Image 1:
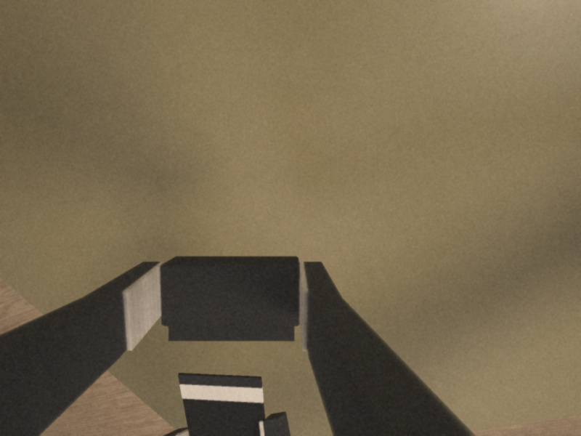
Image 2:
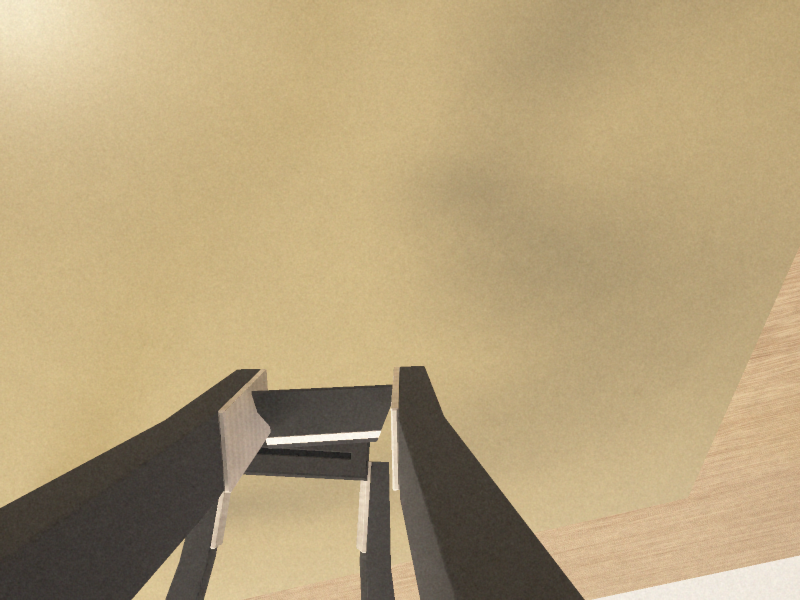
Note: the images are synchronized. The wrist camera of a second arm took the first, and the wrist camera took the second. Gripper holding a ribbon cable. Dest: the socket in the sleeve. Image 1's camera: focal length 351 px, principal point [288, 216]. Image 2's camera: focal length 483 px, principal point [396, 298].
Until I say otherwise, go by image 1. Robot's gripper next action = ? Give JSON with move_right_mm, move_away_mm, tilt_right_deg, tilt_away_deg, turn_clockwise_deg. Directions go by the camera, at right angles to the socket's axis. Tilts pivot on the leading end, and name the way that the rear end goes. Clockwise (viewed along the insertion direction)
{"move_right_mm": 5.0, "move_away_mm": -3.6, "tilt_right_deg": -5, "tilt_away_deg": -13, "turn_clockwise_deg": 7}
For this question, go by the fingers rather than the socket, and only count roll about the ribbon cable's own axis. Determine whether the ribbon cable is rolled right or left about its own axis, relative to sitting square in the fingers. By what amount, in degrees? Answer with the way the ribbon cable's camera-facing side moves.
6 degrees left
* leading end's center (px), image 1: [219, 375]
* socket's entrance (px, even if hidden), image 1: [234, 334]
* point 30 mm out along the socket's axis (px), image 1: [235, 423]
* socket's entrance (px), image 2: [301, 452]
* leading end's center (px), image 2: [323, 443]
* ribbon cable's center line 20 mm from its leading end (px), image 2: [325, 420]
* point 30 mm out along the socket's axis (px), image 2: [301, 452]
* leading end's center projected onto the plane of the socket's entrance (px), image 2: [321, 444]
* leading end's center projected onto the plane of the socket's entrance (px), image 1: [218, 330]
